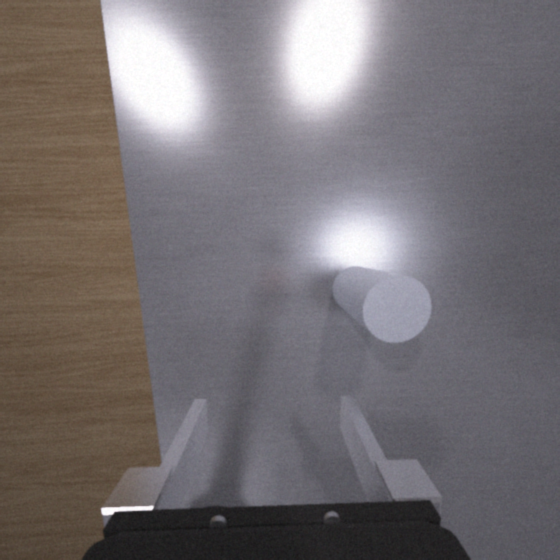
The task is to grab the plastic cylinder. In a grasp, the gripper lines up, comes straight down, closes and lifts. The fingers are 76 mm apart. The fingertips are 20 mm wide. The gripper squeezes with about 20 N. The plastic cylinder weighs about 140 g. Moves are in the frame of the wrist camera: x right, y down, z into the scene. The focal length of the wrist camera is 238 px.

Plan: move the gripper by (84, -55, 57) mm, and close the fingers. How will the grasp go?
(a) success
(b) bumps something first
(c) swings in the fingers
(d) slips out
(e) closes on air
a

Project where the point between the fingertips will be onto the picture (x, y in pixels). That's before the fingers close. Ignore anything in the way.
(380, 305)
